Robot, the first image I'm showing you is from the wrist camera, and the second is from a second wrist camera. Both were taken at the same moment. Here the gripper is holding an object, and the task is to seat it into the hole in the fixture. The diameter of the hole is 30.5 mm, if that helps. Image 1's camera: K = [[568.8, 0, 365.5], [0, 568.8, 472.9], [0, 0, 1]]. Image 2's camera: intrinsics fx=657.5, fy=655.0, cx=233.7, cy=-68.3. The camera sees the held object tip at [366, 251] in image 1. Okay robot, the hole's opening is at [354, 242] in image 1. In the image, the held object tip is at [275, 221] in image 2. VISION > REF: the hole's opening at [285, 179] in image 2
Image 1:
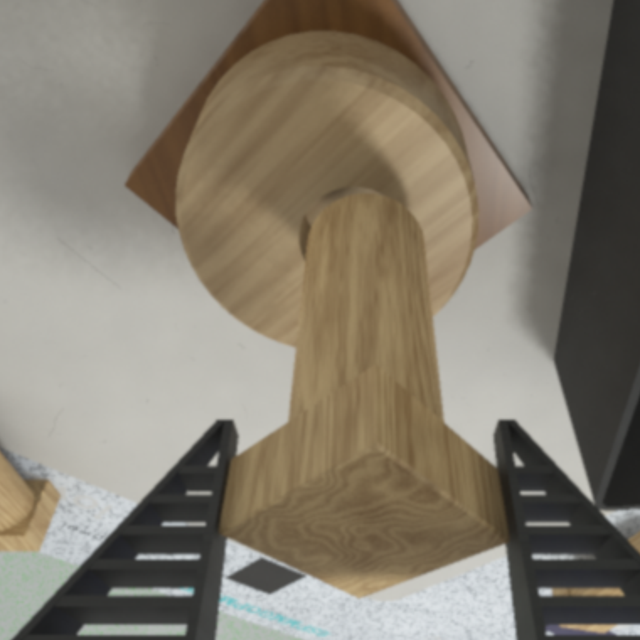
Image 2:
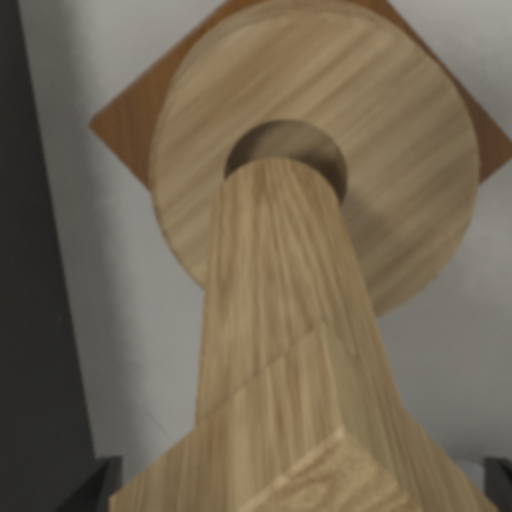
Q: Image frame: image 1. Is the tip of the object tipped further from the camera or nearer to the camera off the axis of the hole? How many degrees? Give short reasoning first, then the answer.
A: Tip at [366, 251]
50 mm back along its center line: [366, 391]
If it were straight, that would be at [366, 391]
The difference has a component of 0.0 px nearer to the camera
At about 3.49 px/mm, that's 0.0 / 3.49 = 0.0 mm
Its tail end leans asin(0.0 / 50) = 0° that way
So: 0°

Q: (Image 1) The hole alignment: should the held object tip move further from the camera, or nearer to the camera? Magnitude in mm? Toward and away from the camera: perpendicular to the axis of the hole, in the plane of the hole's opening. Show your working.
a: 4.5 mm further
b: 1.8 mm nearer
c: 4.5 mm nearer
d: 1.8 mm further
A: Image 1: tip at [366, 251], hole at [354, 242]
Image 2: tip at [275, 221], hole at [285, 179]
Let g be the gap along the axis, d the offset away from image 1's camera, and s the offset to the right in image 1
s ≈ 3.0 mm
In image 1 it looks 2.0 mm out along the axis: 0.52 g + 0.85 d - 0.01 s = 2.0
In image 2 it looks 8.5 mm out along the axis: 0.44 g - 0.89 d - 0.16 s = 8.5
Solving: g = 11.3 mm, d = -4.5 mm
So: a
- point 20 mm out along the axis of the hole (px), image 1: [353, 286]
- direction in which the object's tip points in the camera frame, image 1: [0.00, -0.80, 0.60]
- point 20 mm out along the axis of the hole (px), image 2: [292, 221]
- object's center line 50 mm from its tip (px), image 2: [295, 392]
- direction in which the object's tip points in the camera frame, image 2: [0.00, -0.08, 1.00]
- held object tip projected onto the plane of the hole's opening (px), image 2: [272, 196]
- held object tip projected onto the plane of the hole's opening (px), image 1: [366, 227]

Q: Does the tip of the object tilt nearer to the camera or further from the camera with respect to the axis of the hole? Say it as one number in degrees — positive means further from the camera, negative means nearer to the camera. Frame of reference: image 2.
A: 0
